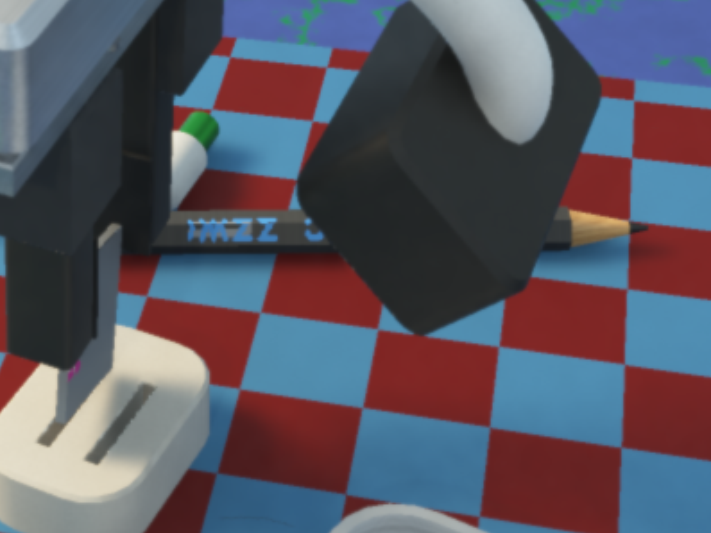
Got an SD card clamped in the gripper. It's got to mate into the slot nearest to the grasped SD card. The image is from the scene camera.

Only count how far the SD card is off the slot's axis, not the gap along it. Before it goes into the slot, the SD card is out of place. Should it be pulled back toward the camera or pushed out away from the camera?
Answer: Pushed out

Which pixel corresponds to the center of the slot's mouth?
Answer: (73,405)

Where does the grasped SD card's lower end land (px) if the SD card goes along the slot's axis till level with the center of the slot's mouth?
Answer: (85,410)

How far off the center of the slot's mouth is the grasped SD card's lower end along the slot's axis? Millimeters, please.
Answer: 4.1 mm

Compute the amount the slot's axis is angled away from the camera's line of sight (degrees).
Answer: 48.3

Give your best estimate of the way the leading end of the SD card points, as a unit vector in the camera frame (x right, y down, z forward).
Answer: [-0.04, 0.95, 0.31]

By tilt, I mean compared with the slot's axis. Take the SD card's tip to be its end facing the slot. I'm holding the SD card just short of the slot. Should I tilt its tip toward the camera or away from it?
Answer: Away from the camera.

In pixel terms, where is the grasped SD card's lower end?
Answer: (84,394)

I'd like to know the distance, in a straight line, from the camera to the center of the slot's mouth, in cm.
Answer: 42.1 cm

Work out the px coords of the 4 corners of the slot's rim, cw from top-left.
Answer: (96,366), (108,370), (49,446), (36,441)

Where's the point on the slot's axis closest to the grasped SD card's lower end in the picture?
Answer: (72,389)

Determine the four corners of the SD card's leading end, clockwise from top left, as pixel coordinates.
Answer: (103,366), (112,368), (65,425), (54,422)

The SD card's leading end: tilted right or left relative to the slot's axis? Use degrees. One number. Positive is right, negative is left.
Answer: -5.2

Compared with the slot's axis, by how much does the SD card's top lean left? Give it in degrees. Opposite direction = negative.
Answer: -5.2

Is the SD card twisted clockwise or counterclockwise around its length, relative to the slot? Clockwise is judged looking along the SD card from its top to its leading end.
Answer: counterclockwise

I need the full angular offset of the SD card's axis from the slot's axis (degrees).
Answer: 11.7
